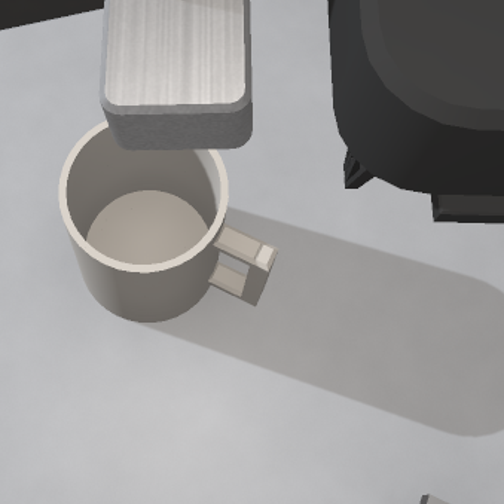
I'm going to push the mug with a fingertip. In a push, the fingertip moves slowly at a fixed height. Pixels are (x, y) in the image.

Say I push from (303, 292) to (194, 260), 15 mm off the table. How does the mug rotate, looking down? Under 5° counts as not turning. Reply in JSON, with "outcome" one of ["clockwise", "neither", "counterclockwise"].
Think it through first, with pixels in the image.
In the image, it goes mostly left.
The center of mass is at (157, 233). Projected to the push's height, it's at (158, 250).
The push's line passes through the center of mass.
Pushing left, through the center of mass, slides it with almost no turn.
Answer: {"outcome": "neither"}
